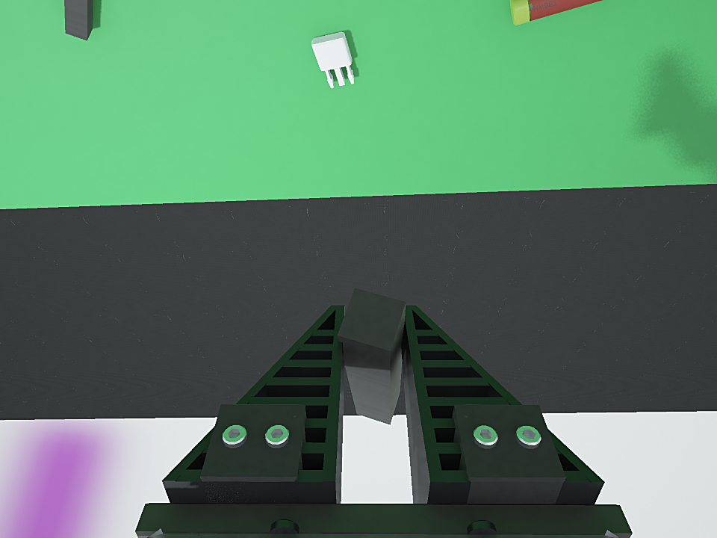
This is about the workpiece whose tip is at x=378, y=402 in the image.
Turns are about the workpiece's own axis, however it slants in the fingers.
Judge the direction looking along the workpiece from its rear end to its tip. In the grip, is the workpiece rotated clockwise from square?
Yes
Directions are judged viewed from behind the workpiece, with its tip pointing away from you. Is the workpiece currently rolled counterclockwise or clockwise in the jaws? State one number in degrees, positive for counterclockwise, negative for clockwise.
-18
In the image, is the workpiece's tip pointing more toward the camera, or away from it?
Away
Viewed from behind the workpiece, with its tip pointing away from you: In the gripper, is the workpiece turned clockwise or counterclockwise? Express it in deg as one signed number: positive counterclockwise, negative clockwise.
-18
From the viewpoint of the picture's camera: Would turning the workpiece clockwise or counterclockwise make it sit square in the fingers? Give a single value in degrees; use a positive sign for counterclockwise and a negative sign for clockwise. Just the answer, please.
18
